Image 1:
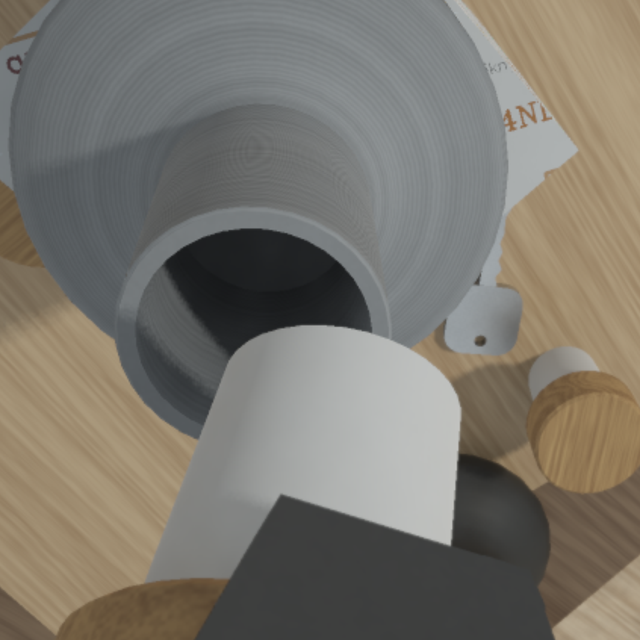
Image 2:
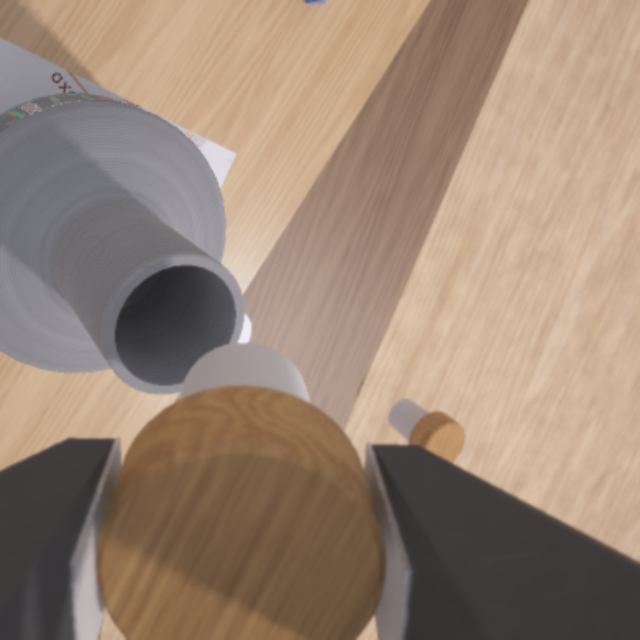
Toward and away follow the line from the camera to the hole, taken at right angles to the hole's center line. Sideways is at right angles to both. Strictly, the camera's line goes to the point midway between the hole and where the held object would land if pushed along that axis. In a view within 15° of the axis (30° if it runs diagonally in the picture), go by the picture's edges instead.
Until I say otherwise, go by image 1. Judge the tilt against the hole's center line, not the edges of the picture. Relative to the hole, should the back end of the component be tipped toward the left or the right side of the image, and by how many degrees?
Toward the right side, 11.3 degrees
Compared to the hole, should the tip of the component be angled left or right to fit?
Left.
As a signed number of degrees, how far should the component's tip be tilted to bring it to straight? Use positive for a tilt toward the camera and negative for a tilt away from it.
-25.5°
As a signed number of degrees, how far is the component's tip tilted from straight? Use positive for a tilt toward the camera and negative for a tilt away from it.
+25.5°
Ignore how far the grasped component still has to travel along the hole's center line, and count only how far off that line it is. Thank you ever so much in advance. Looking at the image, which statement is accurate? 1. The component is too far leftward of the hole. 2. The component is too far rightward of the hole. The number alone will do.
2
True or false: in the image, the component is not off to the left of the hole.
True
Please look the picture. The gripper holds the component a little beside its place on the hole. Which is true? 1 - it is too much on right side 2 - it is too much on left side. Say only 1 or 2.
1
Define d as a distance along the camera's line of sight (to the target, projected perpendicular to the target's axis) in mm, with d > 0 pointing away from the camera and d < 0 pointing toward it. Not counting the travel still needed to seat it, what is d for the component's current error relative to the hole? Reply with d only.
-2.5
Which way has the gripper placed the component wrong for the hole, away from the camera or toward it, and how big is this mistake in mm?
Toward the camera, 2.5 mm.
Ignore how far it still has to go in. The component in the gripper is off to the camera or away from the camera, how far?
To the camera, 2.5 mm.
